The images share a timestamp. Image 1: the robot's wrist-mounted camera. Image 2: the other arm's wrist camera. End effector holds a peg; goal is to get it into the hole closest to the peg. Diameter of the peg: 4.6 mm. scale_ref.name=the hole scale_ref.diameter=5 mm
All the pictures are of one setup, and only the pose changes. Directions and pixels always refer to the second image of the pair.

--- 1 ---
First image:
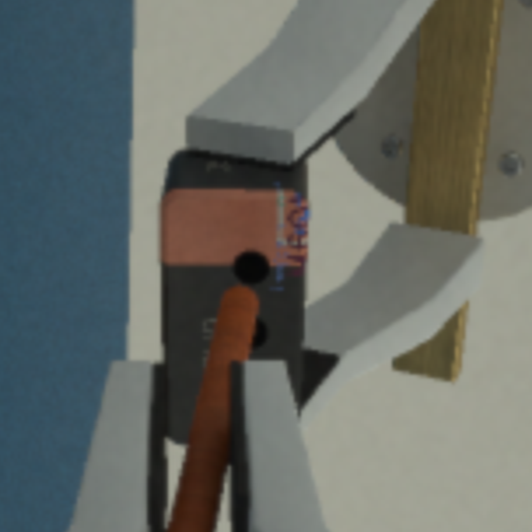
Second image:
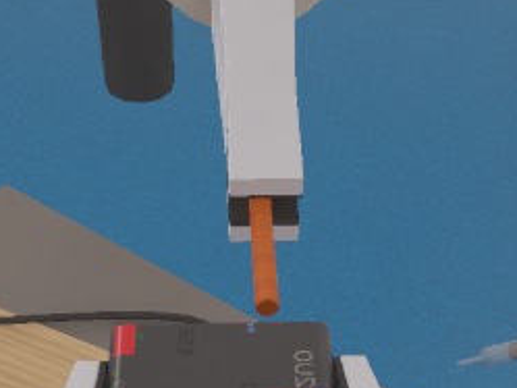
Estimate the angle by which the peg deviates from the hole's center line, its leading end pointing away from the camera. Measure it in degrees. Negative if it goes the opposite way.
-4
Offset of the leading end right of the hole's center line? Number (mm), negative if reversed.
-0.1
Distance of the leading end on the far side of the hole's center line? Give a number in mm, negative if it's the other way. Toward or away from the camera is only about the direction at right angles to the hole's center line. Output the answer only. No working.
1.1
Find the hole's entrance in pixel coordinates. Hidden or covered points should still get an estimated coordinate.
(270, 345)

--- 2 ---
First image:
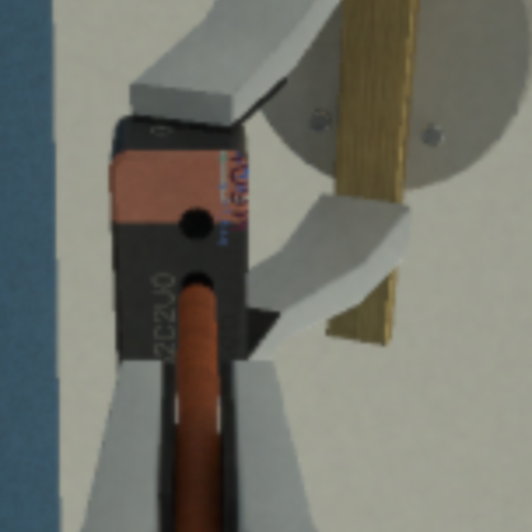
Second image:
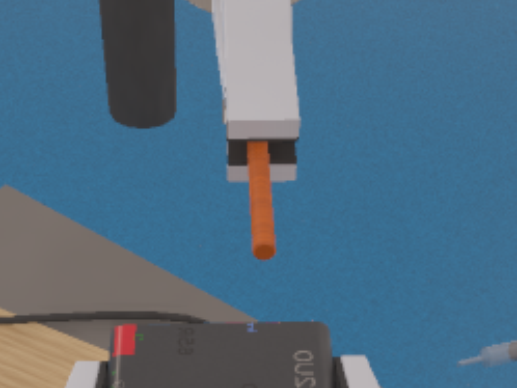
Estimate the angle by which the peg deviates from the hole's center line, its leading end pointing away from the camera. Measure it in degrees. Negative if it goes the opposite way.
0
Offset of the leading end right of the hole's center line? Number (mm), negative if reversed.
0.0
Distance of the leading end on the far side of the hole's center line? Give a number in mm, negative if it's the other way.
0.0
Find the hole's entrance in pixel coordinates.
(270, 345)

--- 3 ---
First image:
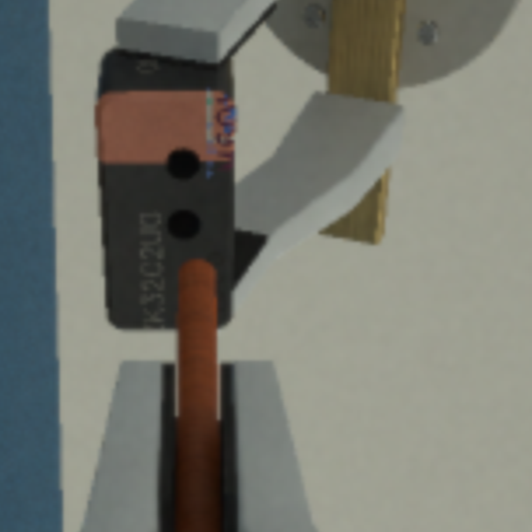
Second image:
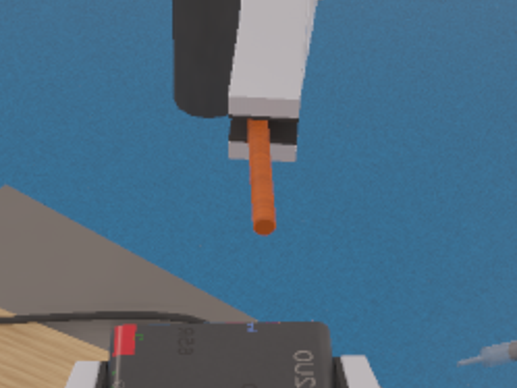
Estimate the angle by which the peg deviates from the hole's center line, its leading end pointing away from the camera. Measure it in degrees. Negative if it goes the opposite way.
0
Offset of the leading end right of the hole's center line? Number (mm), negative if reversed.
0.4
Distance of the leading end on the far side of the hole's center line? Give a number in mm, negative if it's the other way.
-1.8
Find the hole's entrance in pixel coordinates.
(270, 345)

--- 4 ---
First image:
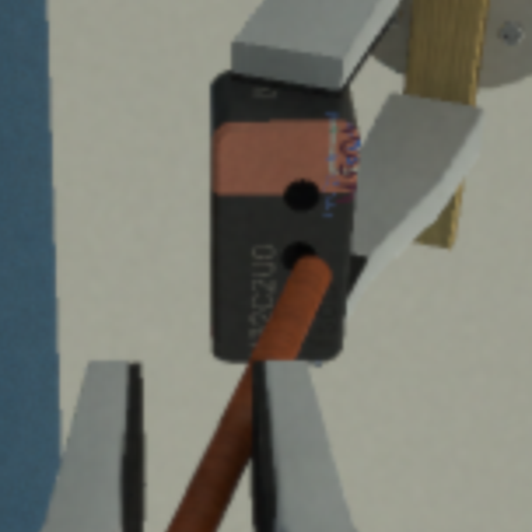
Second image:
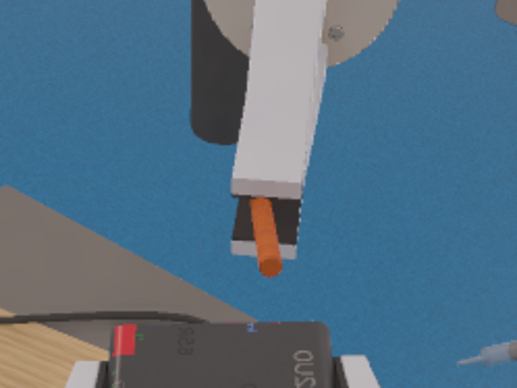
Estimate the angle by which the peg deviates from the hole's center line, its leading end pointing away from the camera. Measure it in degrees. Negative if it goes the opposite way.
-18
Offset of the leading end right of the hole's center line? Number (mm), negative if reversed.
1.1
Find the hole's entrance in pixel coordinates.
(270, 345)

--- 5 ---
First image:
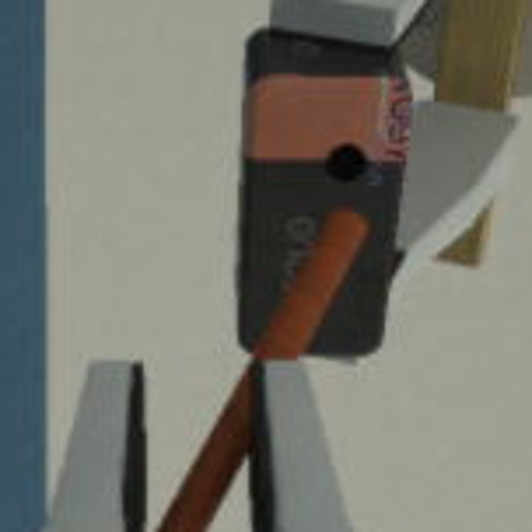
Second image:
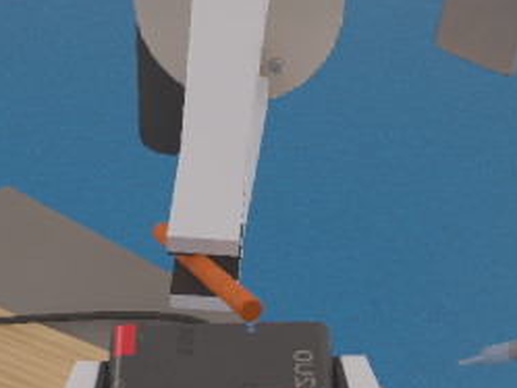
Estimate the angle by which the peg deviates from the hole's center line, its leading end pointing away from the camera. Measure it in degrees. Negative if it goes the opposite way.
-25
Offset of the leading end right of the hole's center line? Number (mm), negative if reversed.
-3.1
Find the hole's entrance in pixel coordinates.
(270, 345)
